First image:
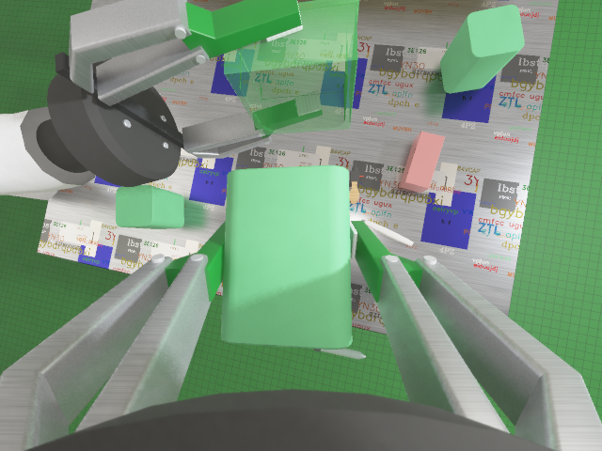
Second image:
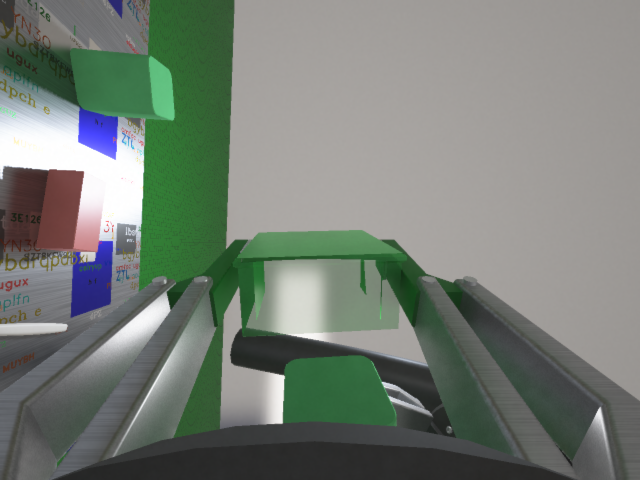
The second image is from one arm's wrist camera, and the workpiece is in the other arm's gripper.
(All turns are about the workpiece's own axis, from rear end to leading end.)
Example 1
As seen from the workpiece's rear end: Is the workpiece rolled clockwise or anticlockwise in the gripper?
Anticlockwise

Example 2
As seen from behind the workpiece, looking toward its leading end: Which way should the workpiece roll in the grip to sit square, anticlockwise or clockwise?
Clockwise
